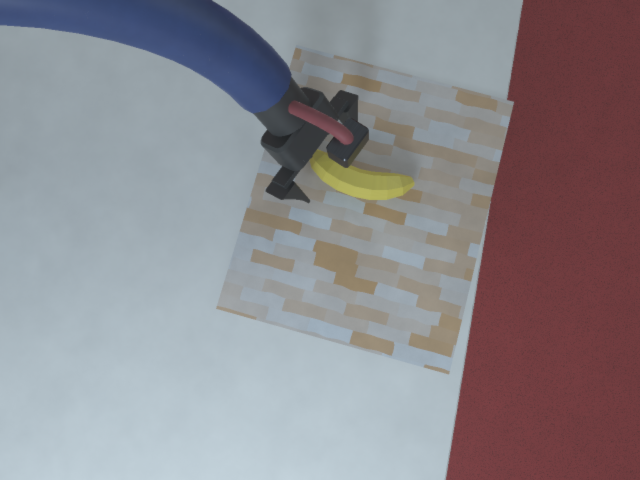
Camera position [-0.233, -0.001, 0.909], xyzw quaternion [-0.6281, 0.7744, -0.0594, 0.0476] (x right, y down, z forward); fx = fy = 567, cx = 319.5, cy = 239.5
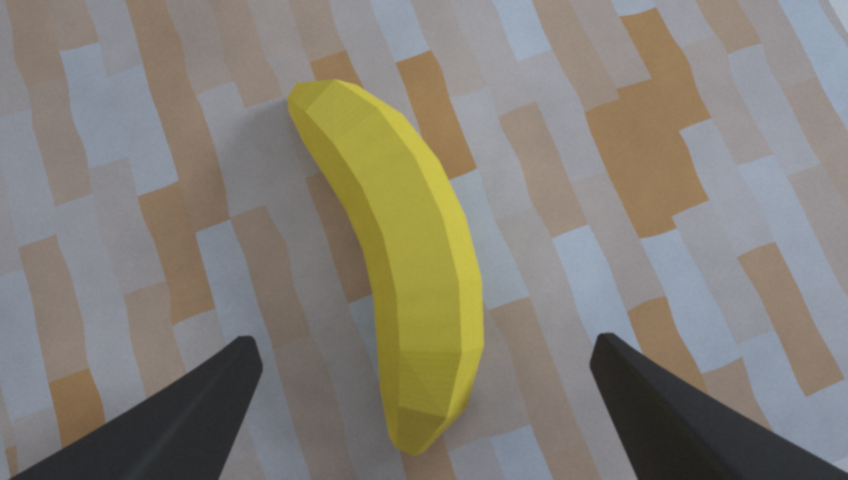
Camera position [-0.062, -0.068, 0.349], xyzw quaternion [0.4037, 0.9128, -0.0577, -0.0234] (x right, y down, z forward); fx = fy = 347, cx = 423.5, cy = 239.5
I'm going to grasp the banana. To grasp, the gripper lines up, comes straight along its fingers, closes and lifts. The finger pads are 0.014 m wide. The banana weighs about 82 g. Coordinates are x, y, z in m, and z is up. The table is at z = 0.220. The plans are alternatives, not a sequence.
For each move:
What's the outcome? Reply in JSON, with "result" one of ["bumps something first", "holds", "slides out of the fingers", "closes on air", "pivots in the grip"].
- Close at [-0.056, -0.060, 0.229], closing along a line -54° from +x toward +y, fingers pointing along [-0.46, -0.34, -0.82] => {"result": "holds"}
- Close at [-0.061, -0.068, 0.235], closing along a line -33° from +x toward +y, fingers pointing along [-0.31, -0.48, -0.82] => {"result": "holds"}
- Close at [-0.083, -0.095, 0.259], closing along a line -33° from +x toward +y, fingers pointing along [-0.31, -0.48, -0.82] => {"result": "closes on air"}
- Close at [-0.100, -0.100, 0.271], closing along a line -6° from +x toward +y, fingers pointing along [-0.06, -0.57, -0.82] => {"result": "closes on air"}
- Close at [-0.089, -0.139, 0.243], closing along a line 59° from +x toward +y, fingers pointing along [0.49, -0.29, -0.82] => {"result": "bumps something first"}
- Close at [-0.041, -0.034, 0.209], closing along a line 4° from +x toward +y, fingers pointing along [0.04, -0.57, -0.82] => {"result": "bumps something first"}
